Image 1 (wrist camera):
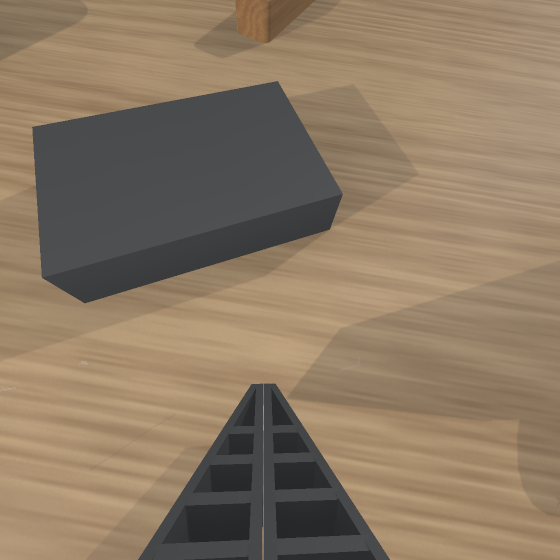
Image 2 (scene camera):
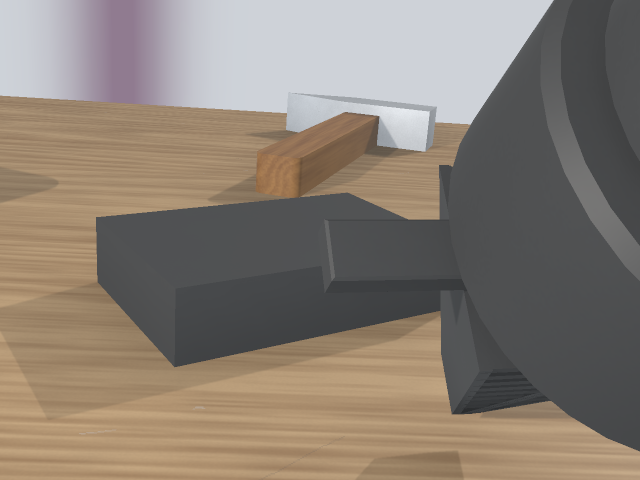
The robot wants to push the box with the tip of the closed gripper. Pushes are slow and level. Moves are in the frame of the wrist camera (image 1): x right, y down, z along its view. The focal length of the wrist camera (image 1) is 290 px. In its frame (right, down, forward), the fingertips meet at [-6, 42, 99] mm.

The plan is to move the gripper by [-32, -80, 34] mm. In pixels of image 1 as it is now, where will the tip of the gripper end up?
[198, 196]

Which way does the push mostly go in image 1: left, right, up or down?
up

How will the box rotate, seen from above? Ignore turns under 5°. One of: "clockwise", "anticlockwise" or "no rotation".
no rotation

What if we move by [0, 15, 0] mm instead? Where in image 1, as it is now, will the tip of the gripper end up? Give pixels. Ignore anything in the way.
[263, 447]

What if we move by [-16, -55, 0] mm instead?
[217, 242]

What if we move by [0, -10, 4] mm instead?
[264, 369]

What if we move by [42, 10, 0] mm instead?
[385, 433]
